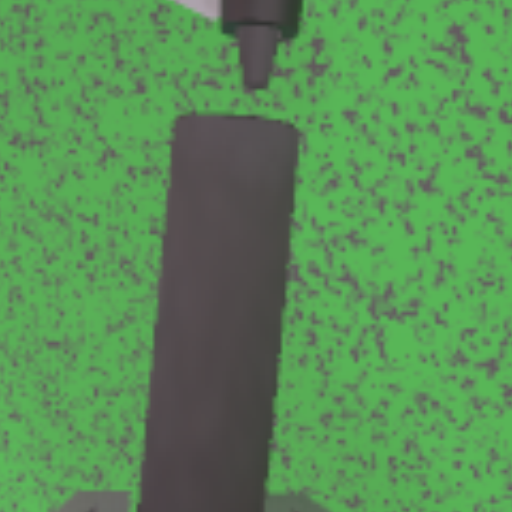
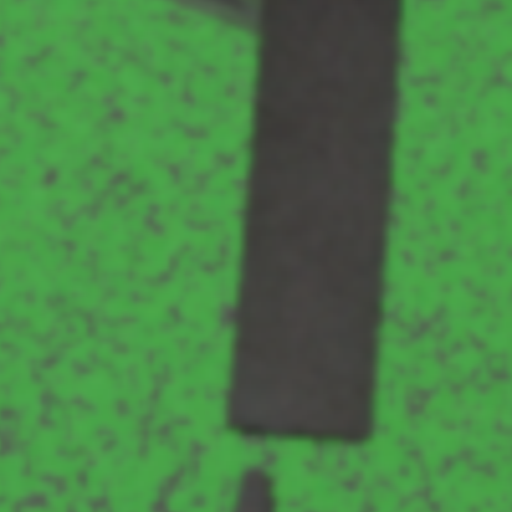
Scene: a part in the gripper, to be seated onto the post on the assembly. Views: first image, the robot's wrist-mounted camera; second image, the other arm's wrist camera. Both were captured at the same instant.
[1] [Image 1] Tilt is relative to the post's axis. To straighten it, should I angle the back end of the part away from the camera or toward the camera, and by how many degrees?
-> Toward the camera, 4 degrees
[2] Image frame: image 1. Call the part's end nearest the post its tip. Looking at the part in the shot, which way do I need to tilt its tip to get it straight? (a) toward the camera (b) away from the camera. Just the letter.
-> b
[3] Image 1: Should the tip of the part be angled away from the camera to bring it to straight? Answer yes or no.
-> yes
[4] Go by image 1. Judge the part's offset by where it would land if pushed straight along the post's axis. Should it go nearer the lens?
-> Yes
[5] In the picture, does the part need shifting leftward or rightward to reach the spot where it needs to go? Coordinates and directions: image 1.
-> It needs shifting rightward.
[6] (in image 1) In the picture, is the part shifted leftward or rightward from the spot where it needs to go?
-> It's shifted leftward.
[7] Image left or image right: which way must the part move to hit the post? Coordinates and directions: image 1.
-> Image right
